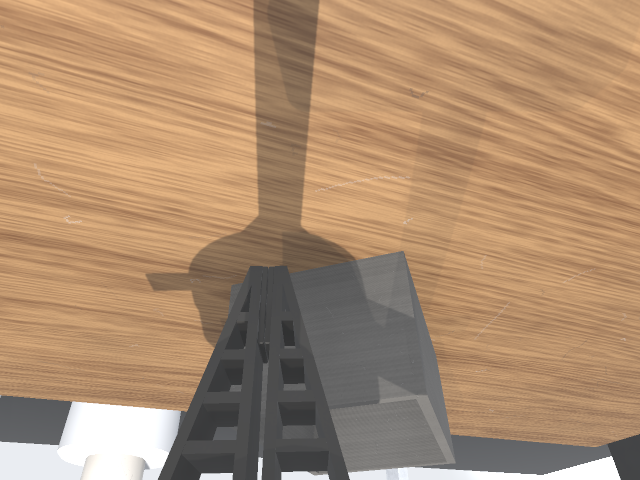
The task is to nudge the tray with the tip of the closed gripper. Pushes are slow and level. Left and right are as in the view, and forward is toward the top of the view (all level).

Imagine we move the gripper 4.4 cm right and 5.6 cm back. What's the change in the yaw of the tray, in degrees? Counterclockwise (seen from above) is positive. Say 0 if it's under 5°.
-21

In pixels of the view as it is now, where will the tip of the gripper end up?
(390, 351)

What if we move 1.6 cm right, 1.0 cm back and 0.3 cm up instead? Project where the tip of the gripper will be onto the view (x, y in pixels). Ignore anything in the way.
(321, 302)
